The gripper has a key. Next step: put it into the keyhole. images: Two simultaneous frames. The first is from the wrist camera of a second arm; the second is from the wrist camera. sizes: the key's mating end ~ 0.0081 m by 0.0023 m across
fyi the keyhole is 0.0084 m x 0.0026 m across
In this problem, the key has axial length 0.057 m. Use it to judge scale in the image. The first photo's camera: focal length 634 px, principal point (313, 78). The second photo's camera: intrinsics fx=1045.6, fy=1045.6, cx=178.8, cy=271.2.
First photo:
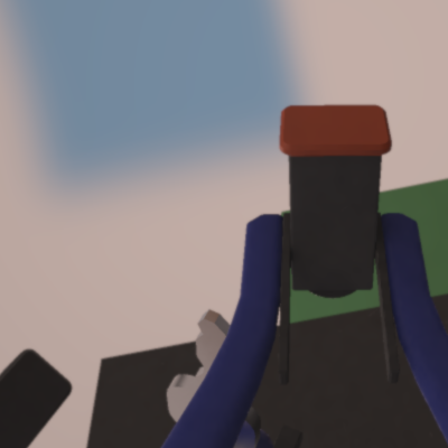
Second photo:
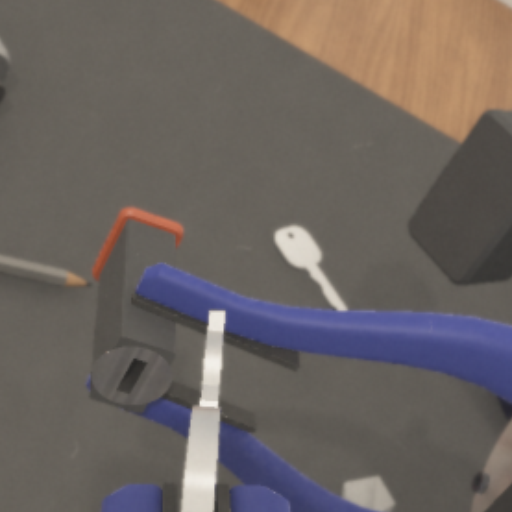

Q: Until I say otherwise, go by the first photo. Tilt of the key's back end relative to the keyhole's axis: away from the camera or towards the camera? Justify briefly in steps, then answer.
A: Leading end at (211, 316)
10 mm back along its center line: (212, 341)
If it were straight, that would be at (215, 347)
The difference has a component of 5.7 px away from the camera
At about 4.1 px/mm, that's 5.7 / 4.1 = 1.4 mm
Its back end leans asin(1.4 / 10) = 8° that way, so its leading end points towards the camera
=> away
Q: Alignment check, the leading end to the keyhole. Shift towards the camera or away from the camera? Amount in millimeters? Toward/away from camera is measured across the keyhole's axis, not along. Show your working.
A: The first photo: leading end at (211, 316), keyhole at (331, 270)
The second photo: leading end at (217, 315), keyhole at (131, 376)
Let g be the gap along the axis, d the offset away from the first photo's camera, and s the offset to the right in the first photo
s ≈ -24.7 mm
In the first photo it looks 9.7 mm out along the axis: 0.67 g - 0.73 d - 0.1 s = 9.7
In the second photo it looks 12.9 mm across the axis (right is positive): -0.91 d - 0.42 s = 12.9
Solving: g = 7.8 mm, d = -2.8 mm
=> 2.8 mm away
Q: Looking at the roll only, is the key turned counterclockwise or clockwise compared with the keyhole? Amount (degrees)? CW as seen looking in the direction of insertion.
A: 22° counterclockwise
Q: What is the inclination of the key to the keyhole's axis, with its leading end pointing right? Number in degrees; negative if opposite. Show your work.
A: Leading end at (211, 316)
10 mm back along its center line: (212, 341)
If it were straight, that would be at (215, 347)
The difference has a component of 3.6 px left
At about 4.76 px/mm, that's 3.6 / 4.76 = 0.8 mm
Its back end leans asin(0.8 / 10) = 5° that way, so its leading end points right
=> +5
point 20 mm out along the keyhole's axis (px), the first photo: (330, 333)
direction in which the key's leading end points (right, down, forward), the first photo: [0.09, -0.78, -0.62]
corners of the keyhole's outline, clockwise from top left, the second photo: (133, 357), (147, 362), (129, 394), (115, 390)
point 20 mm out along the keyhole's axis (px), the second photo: (127, 464)
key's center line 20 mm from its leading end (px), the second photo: (210, 394)
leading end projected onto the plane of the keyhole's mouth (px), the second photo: (215, 284)
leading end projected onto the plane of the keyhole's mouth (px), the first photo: (208, 289)
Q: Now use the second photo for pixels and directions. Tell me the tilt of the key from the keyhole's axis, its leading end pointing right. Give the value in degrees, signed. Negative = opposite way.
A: +5
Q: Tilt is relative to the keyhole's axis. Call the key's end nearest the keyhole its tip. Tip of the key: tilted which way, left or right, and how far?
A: 5° to the right
